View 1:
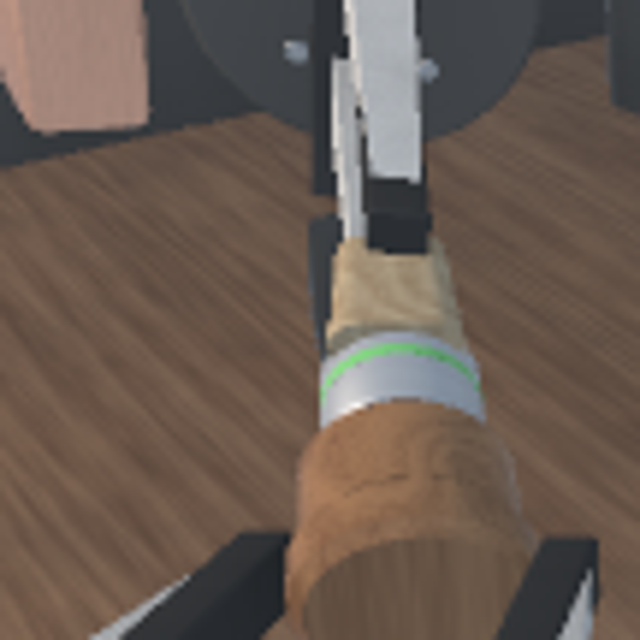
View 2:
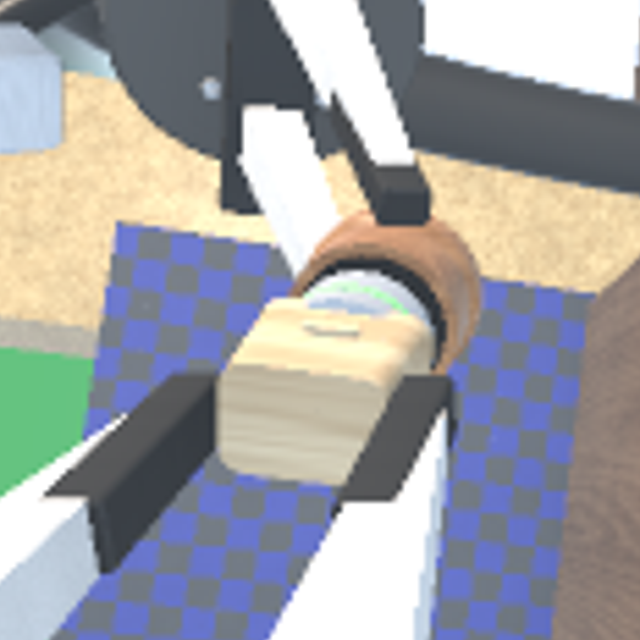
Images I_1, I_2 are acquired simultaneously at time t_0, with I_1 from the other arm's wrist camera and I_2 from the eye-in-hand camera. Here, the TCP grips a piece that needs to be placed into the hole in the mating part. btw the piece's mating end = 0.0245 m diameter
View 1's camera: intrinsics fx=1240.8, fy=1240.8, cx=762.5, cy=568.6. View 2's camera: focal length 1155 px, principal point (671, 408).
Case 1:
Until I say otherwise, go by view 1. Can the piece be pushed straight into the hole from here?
Yes. It's lined up and straight, so push it straight in.
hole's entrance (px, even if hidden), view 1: (408, 479)
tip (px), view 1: (406, 455)
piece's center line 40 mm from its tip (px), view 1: (395, 296)
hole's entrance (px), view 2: (372, 327)
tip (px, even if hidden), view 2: (365, 336)
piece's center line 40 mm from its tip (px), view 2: (303, 425)
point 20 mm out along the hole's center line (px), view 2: (346, 365)
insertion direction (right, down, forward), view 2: [-0.03, -0.37, 0.93]
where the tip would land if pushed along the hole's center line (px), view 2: (371, 327)
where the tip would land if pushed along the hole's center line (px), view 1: (408, 479)
